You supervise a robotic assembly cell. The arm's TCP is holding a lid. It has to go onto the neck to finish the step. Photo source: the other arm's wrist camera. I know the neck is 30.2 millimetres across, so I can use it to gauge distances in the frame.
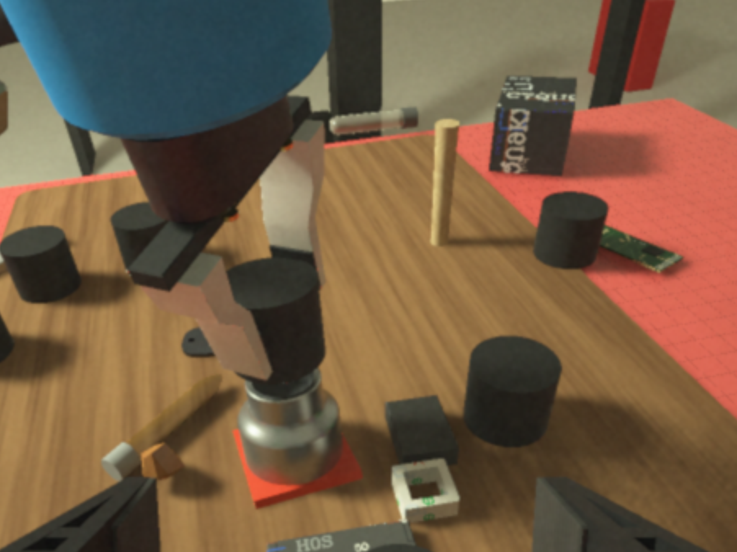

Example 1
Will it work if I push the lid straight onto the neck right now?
Yes. It's lined up and straight, so guide it straight on.

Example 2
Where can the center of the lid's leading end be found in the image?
(278, 355)

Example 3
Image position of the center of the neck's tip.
(282, 377)

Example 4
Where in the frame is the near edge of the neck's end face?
(286, 399)

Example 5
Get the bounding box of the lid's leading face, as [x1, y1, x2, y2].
[230, 328, 326, 385]

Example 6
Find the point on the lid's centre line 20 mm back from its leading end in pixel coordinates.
(270, 310)

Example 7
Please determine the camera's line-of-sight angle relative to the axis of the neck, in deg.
54.1

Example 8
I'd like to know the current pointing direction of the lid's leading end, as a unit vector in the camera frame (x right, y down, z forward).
[0.08, 0.79, 0.61]

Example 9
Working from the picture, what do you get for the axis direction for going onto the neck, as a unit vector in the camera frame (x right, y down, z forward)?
[0.08, 0.80, 0.60]

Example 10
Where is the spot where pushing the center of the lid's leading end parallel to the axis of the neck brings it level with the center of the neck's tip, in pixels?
(281, 377)

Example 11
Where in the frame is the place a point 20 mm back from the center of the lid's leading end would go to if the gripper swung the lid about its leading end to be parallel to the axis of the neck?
(271, 309)
